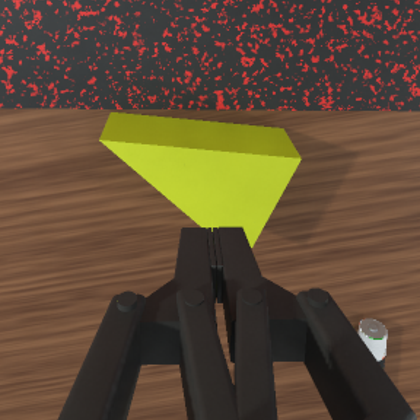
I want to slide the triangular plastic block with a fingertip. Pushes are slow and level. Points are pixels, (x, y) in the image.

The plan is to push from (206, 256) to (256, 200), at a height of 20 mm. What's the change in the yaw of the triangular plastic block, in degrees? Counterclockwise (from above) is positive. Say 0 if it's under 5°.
34
